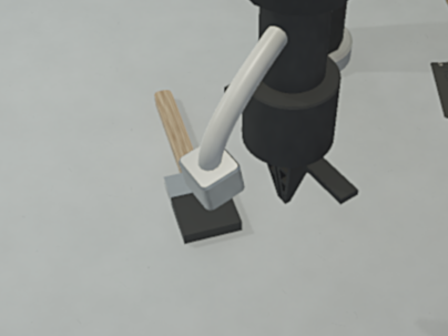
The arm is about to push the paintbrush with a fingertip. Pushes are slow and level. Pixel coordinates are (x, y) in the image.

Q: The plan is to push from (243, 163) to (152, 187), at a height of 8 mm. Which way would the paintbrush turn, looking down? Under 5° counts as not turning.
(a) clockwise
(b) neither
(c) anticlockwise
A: a
